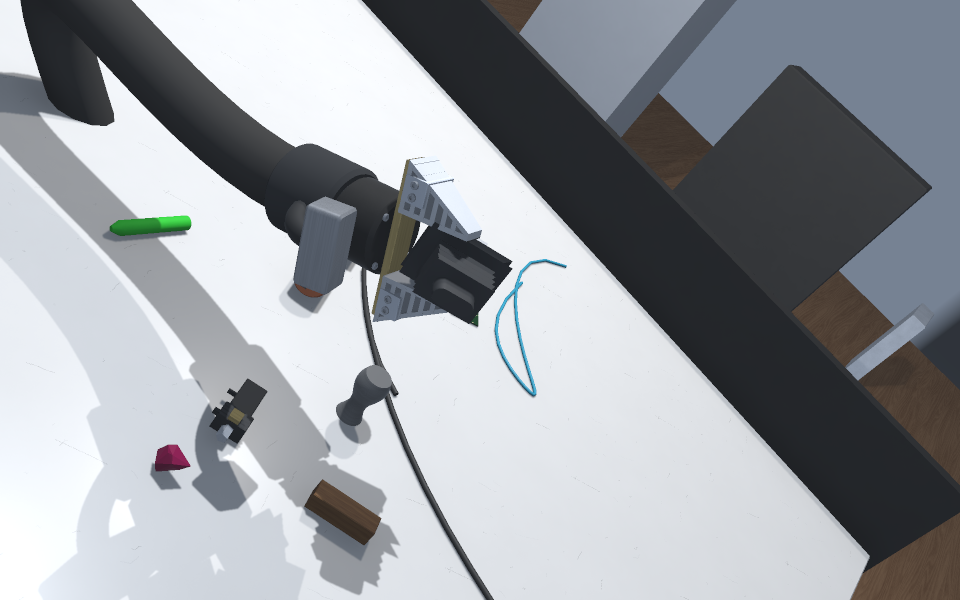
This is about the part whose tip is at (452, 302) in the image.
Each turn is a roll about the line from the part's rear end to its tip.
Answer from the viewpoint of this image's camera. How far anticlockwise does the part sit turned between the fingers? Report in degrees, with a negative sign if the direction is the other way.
-19
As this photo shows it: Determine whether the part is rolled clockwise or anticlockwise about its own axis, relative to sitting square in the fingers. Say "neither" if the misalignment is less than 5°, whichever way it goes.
clockwise
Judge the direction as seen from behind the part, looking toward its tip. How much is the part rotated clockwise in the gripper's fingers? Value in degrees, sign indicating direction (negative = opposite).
-19
